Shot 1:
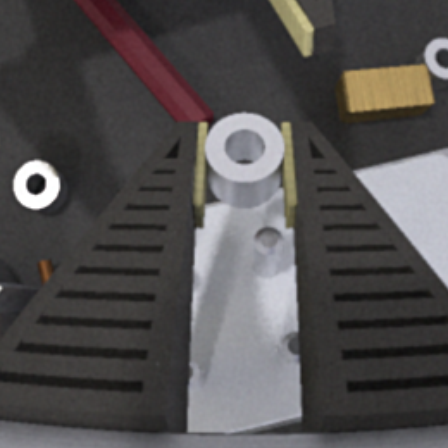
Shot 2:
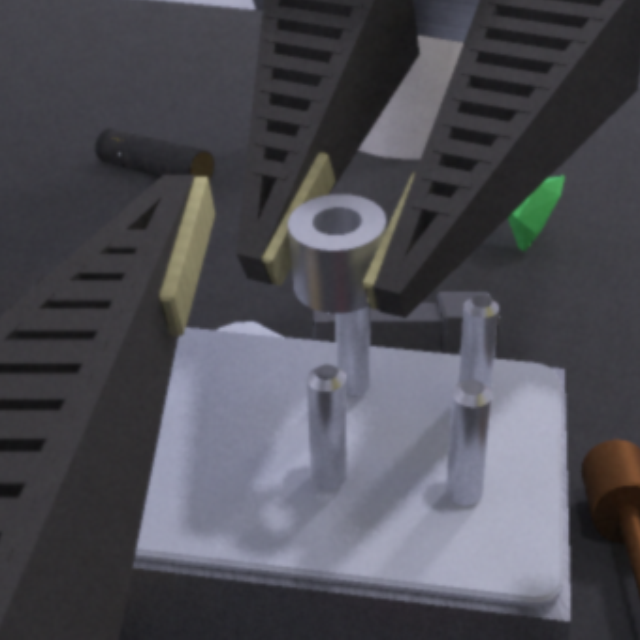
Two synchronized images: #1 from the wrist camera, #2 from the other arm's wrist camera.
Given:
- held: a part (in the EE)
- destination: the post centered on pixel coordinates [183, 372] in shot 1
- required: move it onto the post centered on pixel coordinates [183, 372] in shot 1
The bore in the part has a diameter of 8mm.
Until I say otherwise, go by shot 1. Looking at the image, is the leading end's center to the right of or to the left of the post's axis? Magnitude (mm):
right, 14.3 mm

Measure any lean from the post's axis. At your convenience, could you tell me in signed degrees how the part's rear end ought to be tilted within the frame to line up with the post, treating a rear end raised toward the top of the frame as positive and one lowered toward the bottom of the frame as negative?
-4°

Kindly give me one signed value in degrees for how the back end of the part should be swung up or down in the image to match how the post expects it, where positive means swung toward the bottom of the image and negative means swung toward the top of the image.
+4°

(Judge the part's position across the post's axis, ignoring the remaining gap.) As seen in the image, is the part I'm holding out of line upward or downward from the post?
upward

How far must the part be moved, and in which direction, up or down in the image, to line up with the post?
39.7 mm down
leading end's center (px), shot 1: [244, 176]
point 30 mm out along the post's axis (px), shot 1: [168, 360]
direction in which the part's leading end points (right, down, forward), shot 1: [0.00, 0.51, 0.86]
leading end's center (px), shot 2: [340, 284]
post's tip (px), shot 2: [481, 301]
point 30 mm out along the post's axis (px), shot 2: [491, 176]
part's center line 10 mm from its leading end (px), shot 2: [338, 235]
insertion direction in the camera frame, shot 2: [-0.04, 0.87, 0.49]
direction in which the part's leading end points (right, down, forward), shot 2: [-0.01, 0.84, 0.55]
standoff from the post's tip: 25.8 mm
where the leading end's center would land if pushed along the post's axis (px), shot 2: [341, 402]
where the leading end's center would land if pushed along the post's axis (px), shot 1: [244, 214]
